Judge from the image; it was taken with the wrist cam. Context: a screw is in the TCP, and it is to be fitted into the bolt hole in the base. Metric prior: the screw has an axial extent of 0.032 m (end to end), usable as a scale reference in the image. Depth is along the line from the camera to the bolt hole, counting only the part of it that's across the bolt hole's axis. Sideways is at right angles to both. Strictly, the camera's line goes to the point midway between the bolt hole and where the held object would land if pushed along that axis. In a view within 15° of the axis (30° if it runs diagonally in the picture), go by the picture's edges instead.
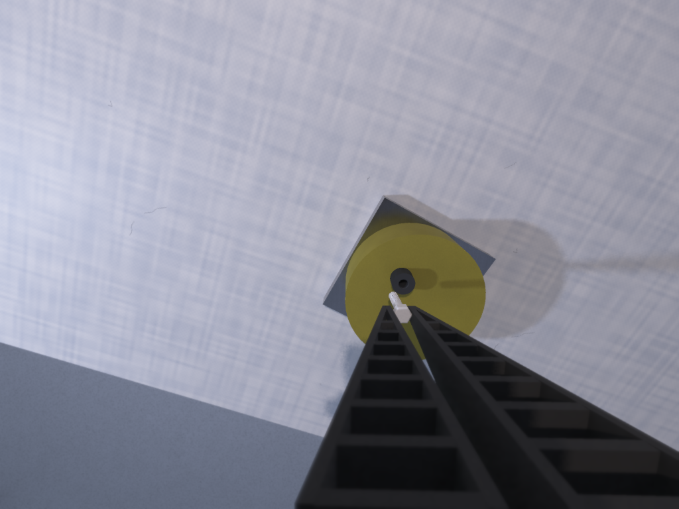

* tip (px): (393, 295)
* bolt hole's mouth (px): (403, 284)
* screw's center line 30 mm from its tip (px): (402, 313)
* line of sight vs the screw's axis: 18 deg
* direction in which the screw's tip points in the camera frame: [0.02, -0.16, 0.99]
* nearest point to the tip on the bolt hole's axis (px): (406, 291)
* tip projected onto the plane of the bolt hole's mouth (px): (390, 288)
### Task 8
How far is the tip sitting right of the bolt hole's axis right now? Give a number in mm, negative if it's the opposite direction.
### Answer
-8
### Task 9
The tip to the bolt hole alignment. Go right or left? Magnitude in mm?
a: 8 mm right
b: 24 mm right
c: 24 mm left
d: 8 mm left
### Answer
a
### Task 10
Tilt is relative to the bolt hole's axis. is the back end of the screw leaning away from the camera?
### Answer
no
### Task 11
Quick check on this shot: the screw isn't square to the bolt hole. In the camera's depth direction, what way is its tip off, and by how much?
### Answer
Away from the camera, 8°
